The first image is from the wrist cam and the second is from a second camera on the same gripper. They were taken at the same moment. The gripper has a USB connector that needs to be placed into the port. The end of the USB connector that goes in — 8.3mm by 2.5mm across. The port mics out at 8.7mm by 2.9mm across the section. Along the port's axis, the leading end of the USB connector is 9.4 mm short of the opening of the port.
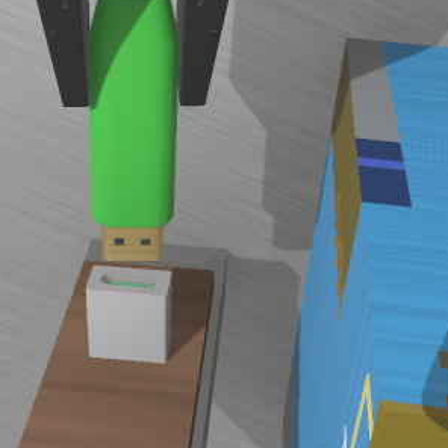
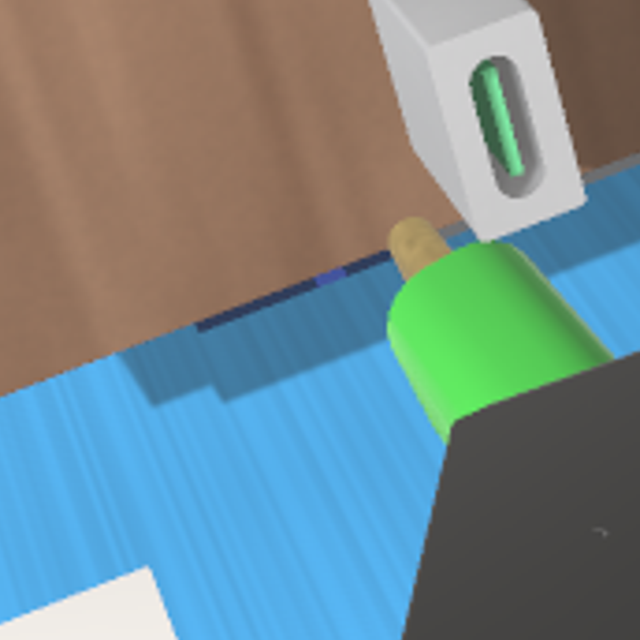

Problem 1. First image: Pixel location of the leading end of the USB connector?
x=132, y=257
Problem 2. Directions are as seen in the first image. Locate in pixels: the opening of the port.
x=129, y=280
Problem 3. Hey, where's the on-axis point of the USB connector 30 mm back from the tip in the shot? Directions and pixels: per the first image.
x=133, y=50
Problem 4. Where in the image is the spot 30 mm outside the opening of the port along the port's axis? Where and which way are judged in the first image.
x=125, y=97
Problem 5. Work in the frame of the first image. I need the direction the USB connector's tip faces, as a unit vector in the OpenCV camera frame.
[-0.02, 0.87, 0.50]
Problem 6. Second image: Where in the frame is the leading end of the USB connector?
x=432, y=281
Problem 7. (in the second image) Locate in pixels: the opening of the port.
x=507, y=128
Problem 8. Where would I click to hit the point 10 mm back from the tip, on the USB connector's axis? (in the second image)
x=500, y=368
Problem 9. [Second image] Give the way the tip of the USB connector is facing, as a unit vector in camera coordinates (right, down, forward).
[-0.31, -0.40, 0.86]
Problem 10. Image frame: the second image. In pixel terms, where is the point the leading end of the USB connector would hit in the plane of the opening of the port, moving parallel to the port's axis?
x=382, y=207
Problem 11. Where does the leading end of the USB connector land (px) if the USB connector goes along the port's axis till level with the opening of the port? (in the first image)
x=133, y=312
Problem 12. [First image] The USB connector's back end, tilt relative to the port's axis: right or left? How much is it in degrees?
right, 1.2°
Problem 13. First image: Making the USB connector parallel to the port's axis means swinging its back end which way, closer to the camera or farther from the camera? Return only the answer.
closer
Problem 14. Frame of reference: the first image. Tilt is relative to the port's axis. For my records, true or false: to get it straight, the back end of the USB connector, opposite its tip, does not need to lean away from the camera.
True
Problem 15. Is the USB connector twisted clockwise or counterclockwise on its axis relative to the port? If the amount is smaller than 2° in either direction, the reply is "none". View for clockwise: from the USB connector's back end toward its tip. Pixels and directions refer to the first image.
counterclockwise
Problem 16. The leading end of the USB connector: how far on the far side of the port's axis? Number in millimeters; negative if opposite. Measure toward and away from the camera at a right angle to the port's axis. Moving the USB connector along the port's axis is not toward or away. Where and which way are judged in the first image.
-8
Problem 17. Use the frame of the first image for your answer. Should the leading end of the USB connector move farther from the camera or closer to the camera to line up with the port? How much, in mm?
farther, 8 mm
